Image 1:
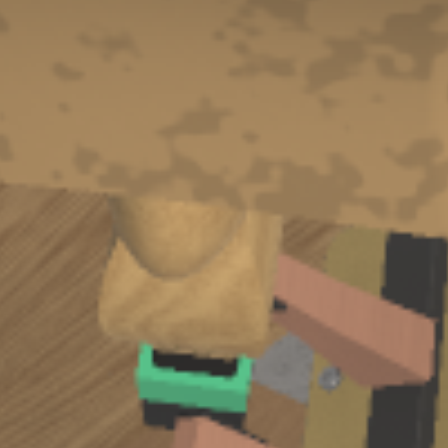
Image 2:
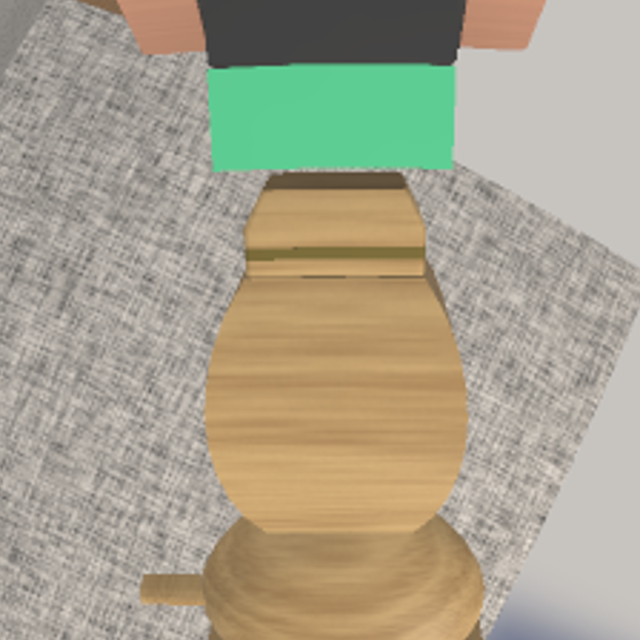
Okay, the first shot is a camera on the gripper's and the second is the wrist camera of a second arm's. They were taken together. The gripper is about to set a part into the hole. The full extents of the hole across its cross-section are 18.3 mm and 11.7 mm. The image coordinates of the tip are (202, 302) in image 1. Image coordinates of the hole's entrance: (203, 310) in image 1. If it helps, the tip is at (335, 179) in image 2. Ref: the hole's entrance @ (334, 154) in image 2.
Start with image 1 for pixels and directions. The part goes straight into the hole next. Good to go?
Yes. It's lined up and straight, so push it straight in.
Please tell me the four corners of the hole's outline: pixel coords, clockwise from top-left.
(171, 244), (254, 255), (236, 379), (150, 367)
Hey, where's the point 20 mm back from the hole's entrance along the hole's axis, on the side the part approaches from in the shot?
(202, 248)
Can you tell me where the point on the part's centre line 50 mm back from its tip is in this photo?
(198, 103)
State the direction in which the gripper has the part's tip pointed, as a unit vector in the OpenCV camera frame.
[-0.01, 0.26, 0.97]
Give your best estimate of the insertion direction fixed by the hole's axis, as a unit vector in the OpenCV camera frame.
[-0.01, 0.26, 0.97]
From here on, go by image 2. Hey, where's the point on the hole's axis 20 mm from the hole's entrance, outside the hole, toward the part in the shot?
(337, 336)
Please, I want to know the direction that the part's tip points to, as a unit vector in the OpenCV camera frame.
[0.00, -0.83, -0.56]
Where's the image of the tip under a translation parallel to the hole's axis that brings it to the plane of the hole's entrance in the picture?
(334, 154)
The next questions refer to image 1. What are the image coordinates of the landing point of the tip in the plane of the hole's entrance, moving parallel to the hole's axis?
(202, 310)
